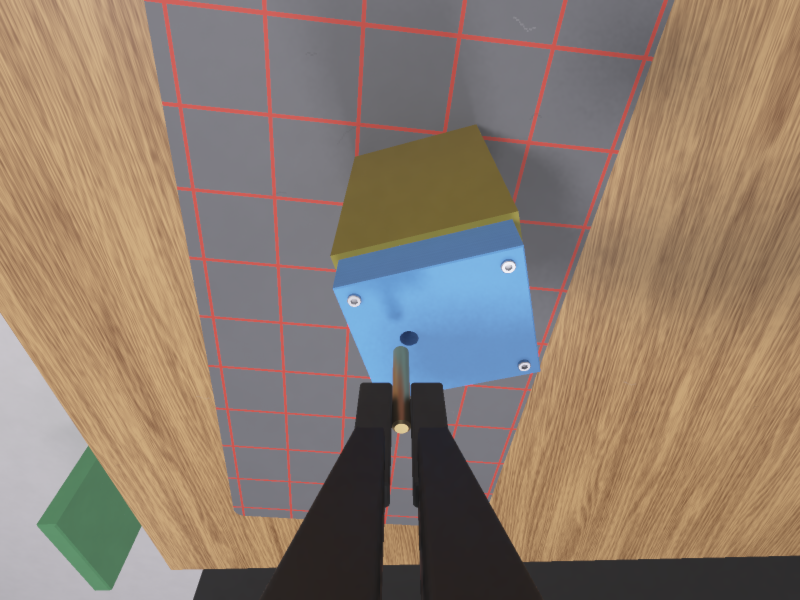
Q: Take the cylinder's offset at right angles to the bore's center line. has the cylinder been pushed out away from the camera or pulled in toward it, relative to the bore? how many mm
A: pulled in toward the camera, 4 mm
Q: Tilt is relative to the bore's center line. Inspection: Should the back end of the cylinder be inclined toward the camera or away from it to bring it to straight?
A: The back end should be inclined 3° away from the camera.
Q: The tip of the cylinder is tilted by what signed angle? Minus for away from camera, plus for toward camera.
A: -3°
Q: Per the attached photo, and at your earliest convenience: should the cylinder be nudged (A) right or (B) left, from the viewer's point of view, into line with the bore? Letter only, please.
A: A
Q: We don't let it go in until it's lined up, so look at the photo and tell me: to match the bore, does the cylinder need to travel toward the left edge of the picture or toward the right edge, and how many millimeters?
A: Toward the right edge, 3 mm
